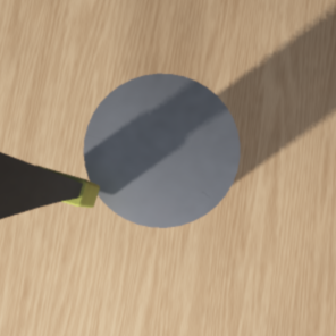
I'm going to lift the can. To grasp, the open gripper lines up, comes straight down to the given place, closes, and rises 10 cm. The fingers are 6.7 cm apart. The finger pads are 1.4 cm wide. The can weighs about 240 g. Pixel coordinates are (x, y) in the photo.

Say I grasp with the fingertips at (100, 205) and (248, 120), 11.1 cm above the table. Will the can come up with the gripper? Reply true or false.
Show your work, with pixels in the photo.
Way in: clear.
The fingers overlap it by 2.3 cm from their tips.
Width at the pads: 5.2 cm
Once gripped, the pads press on it head-on.
Weight: about 240 g
Center of mass: (164, 170), 0.4 cm horizontally from the middle of where it's gripped
The pads can hold that.
Answer: true
